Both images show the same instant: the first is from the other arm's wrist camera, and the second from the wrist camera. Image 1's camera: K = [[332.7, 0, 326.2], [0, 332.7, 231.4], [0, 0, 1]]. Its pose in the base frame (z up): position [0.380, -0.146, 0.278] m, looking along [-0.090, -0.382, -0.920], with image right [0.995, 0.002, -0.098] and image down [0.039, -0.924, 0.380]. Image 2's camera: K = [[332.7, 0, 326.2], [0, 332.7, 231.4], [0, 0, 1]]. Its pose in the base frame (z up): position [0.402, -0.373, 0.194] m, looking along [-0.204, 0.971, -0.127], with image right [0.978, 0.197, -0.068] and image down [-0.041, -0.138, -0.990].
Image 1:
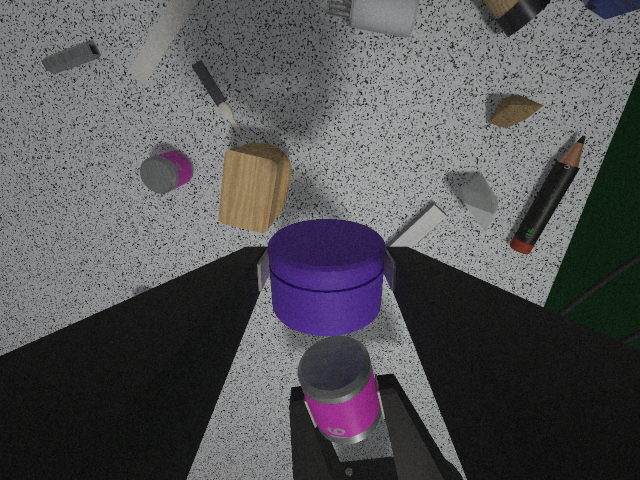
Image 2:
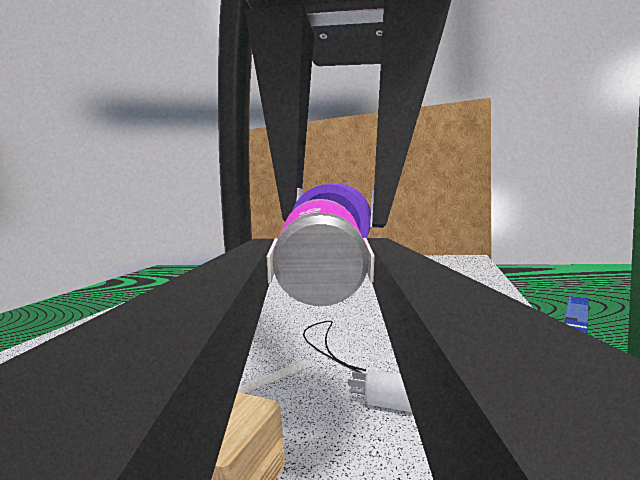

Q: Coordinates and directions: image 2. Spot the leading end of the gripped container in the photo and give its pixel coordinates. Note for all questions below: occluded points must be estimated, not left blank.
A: (320, 234)
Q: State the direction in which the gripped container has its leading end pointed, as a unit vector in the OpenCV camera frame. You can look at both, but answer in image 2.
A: [-0.02, -0.26, 0.97]
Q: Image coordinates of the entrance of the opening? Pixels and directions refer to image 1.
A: (326, 299)
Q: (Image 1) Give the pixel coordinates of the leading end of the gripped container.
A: (332, 361)
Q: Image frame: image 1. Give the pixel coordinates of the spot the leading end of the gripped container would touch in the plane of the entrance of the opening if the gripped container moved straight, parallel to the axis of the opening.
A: (332, 299)
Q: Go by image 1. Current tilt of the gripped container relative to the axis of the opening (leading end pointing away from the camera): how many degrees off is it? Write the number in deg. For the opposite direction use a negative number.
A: -6
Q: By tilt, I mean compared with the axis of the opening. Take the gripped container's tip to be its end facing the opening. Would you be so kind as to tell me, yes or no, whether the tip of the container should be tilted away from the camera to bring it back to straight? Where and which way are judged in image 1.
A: Yes
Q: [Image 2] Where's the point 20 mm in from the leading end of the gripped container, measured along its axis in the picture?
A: (320, 250)
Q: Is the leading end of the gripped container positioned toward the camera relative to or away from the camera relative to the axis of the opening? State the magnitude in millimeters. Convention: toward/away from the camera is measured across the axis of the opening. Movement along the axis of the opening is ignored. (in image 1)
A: Toward, 0.1 mm
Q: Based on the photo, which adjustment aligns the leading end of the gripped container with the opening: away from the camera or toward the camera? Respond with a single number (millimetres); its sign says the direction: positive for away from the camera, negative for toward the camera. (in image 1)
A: 0.1
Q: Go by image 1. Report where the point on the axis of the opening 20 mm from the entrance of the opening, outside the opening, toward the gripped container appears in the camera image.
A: (326, 342)
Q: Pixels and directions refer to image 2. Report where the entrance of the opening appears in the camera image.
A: (328, 224)
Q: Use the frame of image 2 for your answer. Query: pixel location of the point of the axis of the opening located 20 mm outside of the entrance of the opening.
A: (319, 231)
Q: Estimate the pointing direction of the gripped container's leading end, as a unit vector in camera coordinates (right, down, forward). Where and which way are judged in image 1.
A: [-0.22, -0.85, -0.48]
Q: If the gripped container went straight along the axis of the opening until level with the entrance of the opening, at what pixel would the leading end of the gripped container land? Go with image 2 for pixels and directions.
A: (333, 224)
